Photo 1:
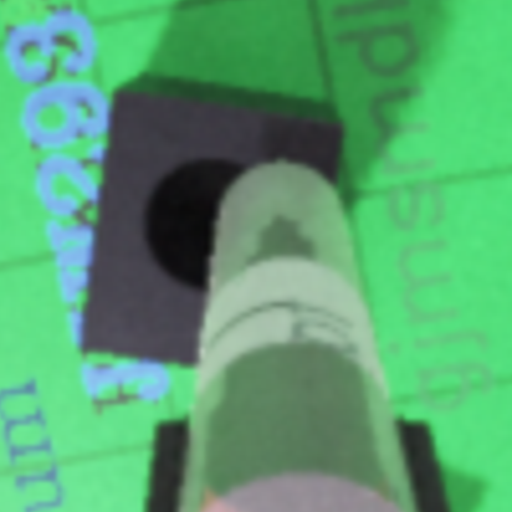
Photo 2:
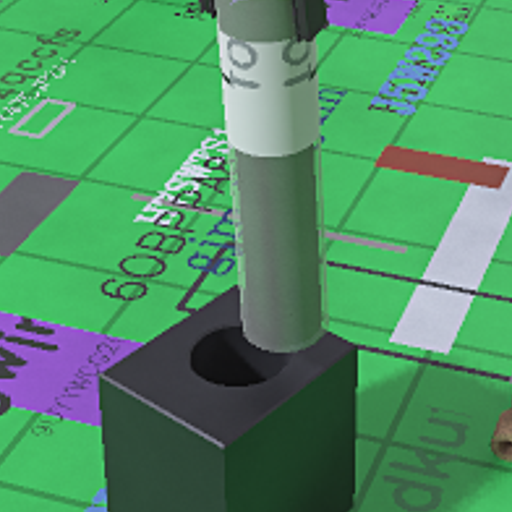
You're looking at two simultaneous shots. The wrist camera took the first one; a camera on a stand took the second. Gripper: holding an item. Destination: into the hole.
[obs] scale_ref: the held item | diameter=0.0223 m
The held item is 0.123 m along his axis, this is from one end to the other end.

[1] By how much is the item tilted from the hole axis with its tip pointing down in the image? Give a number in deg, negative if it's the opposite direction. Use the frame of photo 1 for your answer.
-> -4.6
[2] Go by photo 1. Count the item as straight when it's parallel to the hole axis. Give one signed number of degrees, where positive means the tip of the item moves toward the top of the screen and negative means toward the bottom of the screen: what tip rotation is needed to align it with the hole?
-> -4.6
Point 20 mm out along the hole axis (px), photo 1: (208, 246)
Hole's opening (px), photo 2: (239, 353)
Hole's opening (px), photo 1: (213, 225)
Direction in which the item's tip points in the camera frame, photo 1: [0.01, -0.40, 0.92]
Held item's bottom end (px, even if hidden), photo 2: (286, 326)
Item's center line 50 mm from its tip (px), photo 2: (276, 169)
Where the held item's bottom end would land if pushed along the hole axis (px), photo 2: (286, 362)
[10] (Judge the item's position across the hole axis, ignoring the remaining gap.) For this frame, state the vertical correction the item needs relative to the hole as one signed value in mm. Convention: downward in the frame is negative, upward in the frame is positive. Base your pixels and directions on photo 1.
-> -3.0 mm
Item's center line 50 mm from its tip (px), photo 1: (286, 311)
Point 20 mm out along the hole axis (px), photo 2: (238, 292)
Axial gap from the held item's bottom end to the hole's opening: 11.8 mm
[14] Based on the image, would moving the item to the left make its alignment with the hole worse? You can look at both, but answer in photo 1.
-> No
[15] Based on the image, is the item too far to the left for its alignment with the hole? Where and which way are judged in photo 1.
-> No
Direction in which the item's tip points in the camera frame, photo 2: [-0.01, 0.85, 0.52]
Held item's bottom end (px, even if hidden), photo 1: (281, 221)
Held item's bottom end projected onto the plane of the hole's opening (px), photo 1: (280, 210)
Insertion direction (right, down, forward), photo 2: [-0.05, 0.88, 0.46]
